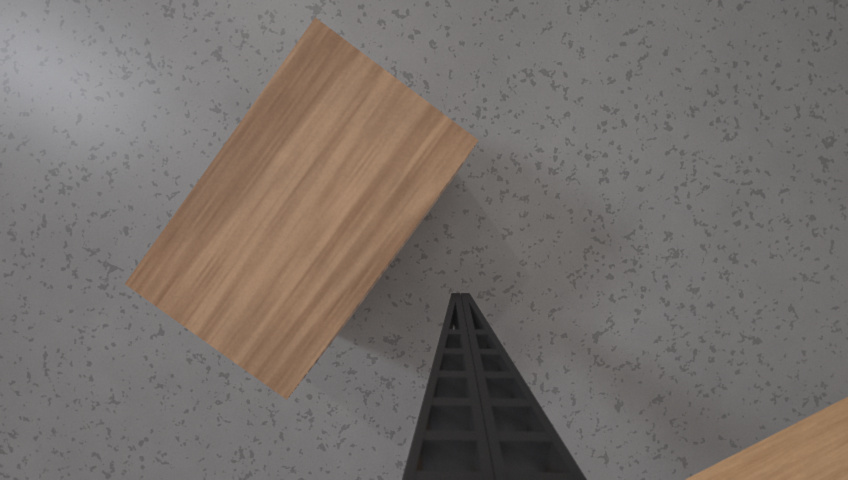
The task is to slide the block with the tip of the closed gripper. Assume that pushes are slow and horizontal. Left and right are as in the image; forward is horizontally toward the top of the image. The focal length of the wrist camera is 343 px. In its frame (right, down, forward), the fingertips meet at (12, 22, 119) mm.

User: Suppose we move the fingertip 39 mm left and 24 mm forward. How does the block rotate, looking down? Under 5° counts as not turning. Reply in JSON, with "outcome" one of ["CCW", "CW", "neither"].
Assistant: {"outcome": "neither"}
